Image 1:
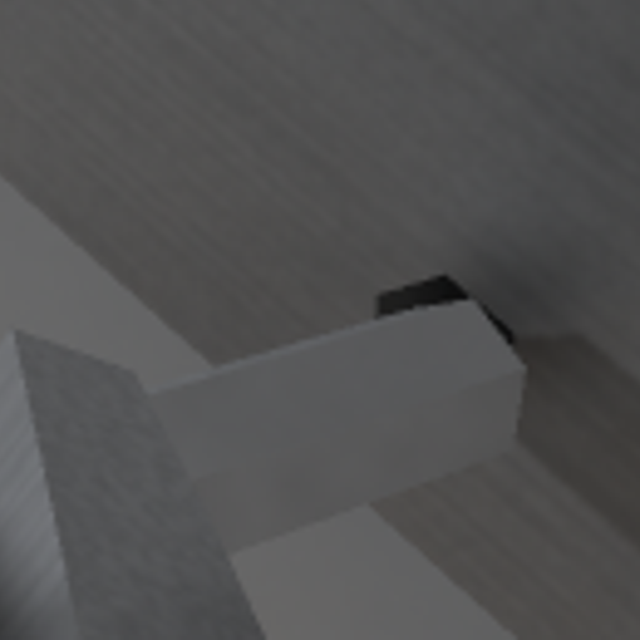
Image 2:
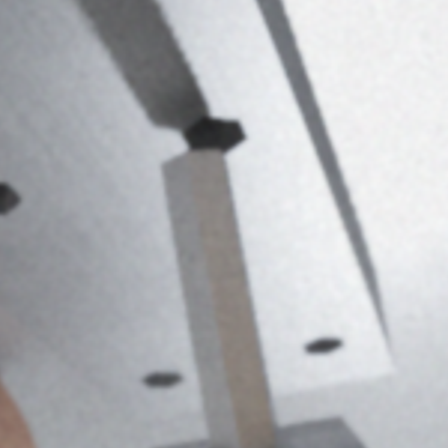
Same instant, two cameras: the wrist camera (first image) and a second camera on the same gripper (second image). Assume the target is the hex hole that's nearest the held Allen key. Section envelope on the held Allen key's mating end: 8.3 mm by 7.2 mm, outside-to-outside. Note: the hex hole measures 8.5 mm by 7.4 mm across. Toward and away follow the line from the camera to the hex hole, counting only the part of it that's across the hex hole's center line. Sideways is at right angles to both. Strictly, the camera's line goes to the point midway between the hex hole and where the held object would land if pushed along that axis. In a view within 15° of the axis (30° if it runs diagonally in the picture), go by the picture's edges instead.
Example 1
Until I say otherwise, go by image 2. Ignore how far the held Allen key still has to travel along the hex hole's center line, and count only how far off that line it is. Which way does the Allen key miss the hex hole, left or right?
left
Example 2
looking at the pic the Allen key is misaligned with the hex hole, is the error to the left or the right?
to the left
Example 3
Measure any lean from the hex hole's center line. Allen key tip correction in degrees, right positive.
5
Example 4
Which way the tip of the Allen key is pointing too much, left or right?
It points too much to the left.
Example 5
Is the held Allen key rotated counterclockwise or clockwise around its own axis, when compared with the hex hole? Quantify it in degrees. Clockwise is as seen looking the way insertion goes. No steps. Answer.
3 deg clockwise
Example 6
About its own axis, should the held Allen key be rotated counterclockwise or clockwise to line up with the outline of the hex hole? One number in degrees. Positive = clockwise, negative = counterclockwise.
-3
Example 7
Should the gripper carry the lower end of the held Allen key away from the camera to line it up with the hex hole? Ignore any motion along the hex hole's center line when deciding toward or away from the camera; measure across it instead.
yes
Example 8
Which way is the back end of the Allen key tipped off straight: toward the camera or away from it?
The back end is tipped away from the camera.
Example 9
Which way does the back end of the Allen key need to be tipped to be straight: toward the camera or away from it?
The back end needs to be tipped toward the camera.
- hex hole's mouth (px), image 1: [442, 352]
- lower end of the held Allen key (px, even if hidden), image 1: [465, 376]
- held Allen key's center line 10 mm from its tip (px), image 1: [337, 419]
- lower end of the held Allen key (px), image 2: [193, 159]
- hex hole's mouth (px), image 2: [214, 136]
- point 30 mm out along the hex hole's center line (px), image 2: [237, 366]
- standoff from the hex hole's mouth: 3.9 mm
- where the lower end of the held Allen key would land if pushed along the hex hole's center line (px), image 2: [191, 133]
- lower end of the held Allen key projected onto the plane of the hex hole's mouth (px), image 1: [493, 344]
